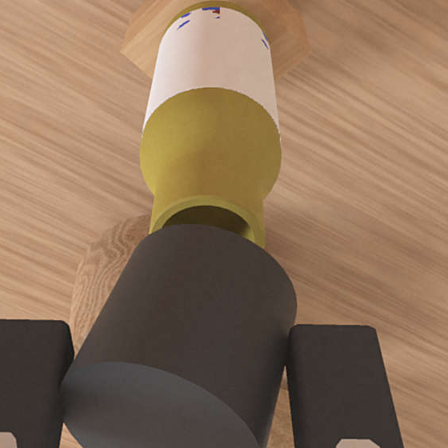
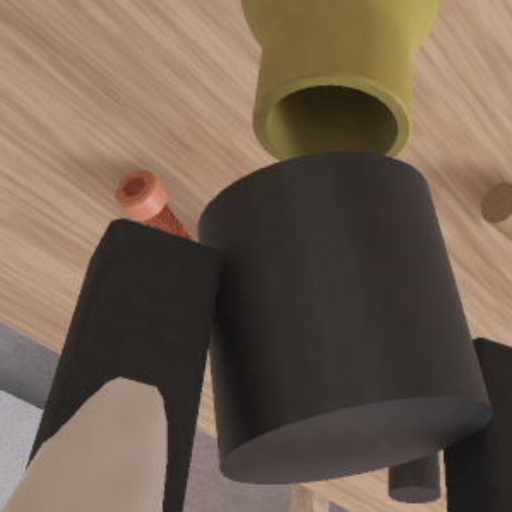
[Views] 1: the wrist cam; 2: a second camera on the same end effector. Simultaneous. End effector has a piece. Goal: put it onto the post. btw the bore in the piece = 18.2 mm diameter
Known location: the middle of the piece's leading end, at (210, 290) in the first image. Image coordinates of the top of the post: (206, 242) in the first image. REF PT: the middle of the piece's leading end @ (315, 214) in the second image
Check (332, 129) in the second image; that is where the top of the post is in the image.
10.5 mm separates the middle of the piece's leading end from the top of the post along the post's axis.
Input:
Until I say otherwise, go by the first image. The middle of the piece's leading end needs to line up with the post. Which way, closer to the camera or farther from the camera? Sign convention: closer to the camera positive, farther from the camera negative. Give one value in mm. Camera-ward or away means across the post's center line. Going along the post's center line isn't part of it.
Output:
-1.0

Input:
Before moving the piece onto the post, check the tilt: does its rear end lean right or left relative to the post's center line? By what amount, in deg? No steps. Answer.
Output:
left, 14°

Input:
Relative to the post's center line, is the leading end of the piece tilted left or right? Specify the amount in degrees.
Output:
right, 14°

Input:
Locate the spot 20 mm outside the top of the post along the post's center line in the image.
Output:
(201, 353)

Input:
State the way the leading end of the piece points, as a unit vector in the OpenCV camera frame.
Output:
[0.30, -0.55, 0.78]

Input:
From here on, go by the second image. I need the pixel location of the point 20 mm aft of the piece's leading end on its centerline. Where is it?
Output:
(354, 420)

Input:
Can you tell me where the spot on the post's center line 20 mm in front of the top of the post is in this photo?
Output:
(322, 298)

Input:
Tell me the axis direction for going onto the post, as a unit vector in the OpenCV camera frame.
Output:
[0.03, -0.73, 0.68]

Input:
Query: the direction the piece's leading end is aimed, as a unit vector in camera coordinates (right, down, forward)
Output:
[-0.19, -0.79, 0.58]

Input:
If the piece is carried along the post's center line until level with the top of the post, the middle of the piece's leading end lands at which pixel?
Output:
(320, 132)

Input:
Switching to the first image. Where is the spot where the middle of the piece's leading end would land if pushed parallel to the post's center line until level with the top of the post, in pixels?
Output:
(212, 237)

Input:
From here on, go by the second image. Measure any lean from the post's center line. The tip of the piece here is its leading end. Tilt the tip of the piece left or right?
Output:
Right

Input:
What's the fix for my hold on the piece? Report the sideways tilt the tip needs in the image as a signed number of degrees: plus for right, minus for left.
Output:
13°
